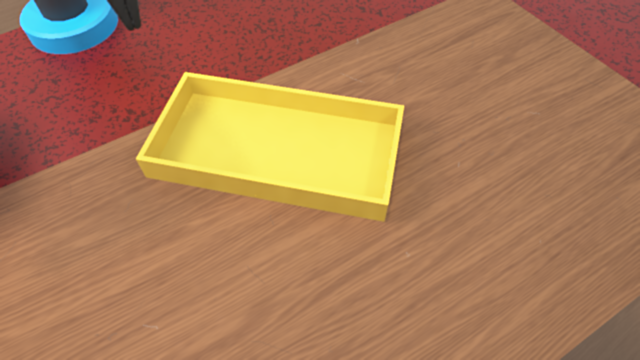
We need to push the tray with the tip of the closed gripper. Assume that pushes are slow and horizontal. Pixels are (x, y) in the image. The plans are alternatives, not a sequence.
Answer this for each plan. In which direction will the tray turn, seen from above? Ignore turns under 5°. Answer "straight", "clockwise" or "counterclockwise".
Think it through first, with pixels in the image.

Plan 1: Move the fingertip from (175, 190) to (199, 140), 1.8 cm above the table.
Center of mass: (277, 145)
Looking along the push, its line passes 6.0 cm left of the center of mass.
Pushing on the left turns it clockwise.
Answer: clockwise

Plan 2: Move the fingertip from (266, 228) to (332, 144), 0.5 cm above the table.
Center of mass: (277, 145)
Looking along the push, its line passes 3.8 cm right of the center of mass.
Pushing on the right turns it counterclockwise.
Answer: counterclockwise

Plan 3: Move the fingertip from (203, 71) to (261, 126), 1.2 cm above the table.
Center of mass: (277, 145)
The line of the push goes through the center of mass.
The fingertip meets that side 53° from head-on, so it slides along it, and the force ends up right of the center of mass.
That turns it counterclockwise.
Answer: counterclockwise
